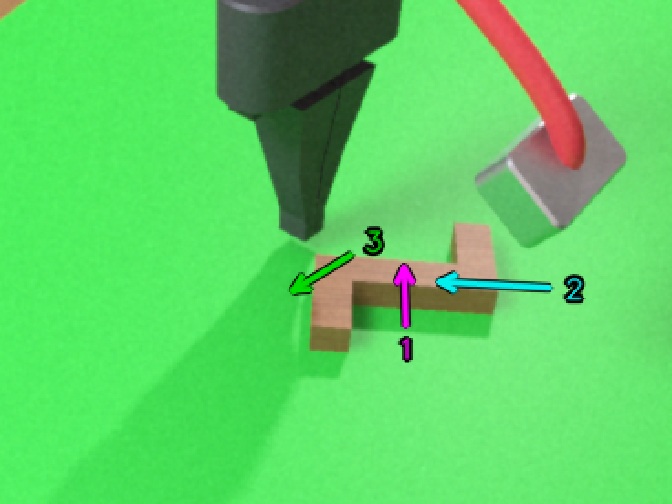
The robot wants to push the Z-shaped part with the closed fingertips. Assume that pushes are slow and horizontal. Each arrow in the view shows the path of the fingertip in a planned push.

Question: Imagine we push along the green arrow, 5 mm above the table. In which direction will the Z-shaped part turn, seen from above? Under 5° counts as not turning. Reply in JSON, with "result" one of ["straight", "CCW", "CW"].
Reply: {"result": "CCW"}
